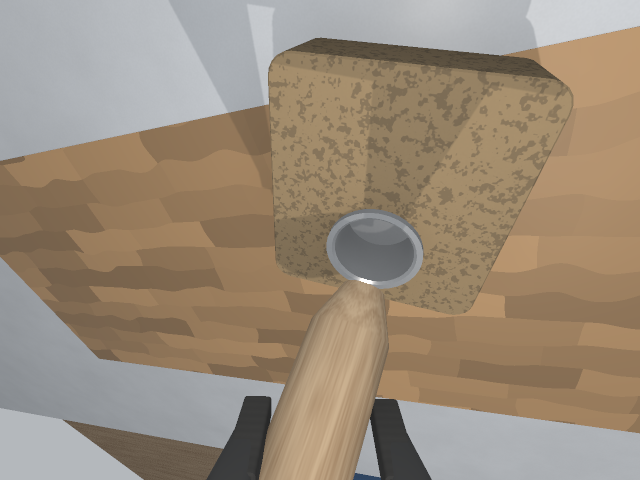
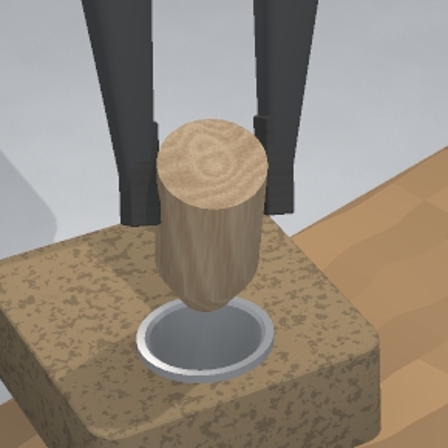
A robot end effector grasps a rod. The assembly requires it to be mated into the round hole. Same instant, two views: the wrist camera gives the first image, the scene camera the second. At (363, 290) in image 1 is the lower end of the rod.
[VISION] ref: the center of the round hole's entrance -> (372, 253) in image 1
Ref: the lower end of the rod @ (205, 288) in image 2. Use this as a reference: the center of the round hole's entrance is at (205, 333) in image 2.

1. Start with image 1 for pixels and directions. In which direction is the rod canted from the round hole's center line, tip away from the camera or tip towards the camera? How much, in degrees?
24° towards
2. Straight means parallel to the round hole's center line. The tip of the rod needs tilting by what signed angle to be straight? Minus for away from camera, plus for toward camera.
-24°
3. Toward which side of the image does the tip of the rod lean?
Right
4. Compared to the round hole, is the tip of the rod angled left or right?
Right.
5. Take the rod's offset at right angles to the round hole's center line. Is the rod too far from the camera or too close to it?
Too far from the camera, by 3 mm.
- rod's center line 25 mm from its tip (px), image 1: (341, 357)
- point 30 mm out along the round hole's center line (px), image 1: (359, 309)
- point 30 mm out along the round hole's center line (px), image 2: (198, 247)
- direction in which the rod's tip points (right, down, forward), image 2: [-0.20, 0.53, 0.82]
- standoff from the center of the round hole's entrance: 18 mm
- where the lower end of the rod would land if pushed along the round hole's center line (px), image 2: (209, 339)
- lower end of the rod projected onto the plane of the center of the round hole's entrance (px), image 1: (371, 259)
